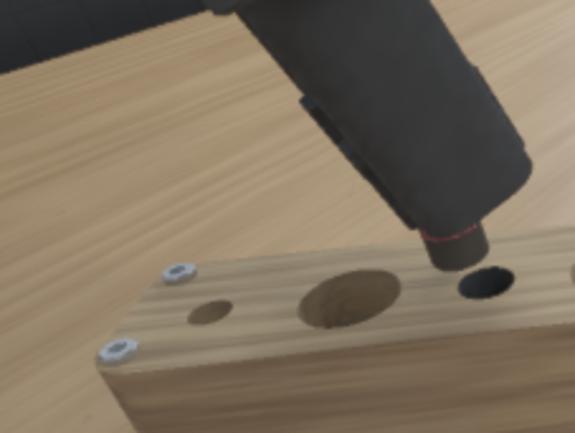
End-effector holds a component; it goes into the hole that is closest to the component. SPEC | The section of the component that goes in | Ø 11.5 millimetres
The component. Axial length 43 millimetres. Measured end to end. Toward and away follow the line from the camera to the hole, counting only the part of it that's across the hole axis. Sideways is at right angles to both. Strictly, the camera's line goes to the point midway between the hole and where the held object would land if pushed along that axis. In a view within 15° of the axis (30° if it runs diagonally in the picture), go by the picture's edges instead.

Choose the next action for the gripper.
Swing the component's tail end 4.9° right, pivoting on its leading end. Move the component 3.4 mm right and 3.1 mm farther from the camera. Then guide it straight in.
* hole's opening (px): (486, 282)
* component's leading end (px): (461, 255)
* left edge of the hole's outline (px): (457, 289)
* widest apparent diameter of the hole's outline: 59 px
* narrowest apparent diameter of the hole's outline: 31 px
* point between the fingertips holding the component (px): (438, 159)
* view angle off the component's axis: 59.5°
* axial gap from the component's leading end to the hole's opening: 9.6 mm
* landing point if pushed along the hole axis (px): (471, 294)
